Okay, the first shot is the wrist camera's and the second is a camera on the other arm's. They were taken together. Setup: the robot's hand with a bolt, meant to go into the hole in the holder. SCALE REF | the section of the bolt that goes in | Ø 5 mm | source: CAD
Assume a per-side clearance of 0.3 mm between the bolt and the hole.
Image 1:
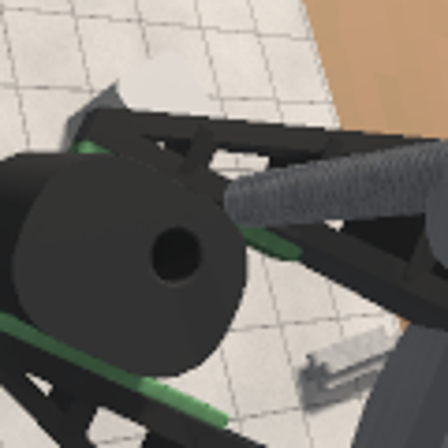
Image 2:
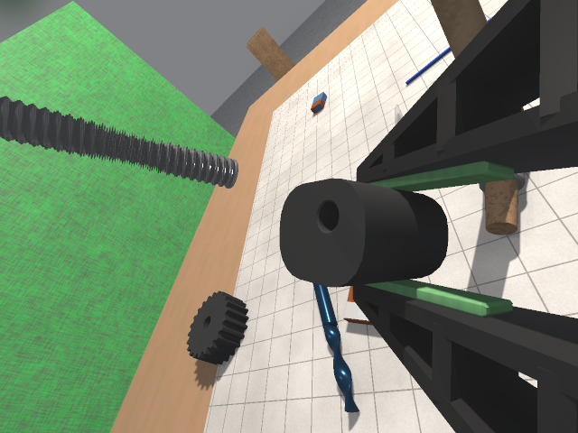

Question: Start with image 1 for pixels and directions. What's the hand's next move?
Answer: Swing the bolt's back end 6.2 deg toward the bottom of the picture, pivoting on its tip. Move the bolt 6.6 mm toward the bottom of the picture and 1.8 mm further from the camera. Then slide it straight in.
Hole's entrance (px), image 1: [176, 256]
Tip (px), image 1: [246, 201]
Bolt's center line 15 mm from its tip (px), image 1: [329, 190]
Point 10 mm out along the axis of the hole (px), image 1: [216, 266]
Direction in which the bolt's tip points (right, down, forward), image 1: [-0.40, 0.11, 0.91]
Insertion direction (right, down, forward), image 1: [-0.41, 0.00, 0.91]
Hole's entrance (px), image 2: [327, 216]
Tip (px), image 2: [233, 174]
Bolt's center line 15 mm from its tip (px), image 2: [128, 148]
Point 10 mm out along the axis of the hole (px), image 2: [282, 212]
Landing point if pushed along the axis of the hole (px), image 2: [316, 187]
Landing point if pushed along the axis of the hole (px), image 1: [172, 192]

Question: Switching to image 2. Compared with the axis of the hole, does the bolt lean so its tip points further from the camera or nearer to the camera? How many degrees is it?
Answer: 3.7 deg nearer
